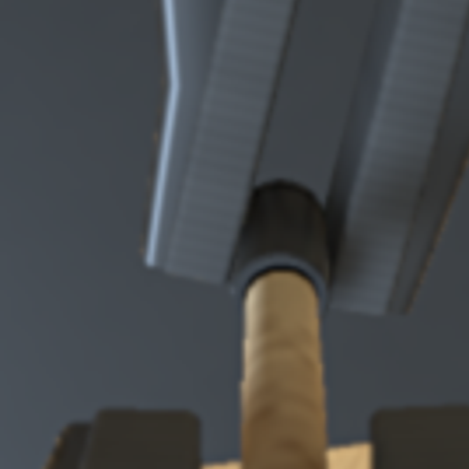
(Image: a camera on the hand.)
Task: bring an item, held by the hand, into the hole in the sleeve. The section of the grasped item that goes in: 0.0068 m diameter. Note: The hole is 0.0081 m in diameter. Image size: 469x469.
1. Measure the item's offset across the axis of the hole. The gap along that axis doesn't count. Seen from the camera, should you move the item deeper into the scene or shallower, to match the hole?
Deeper
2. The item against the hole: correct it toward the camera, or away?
away
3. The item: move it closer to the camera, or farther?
Farther
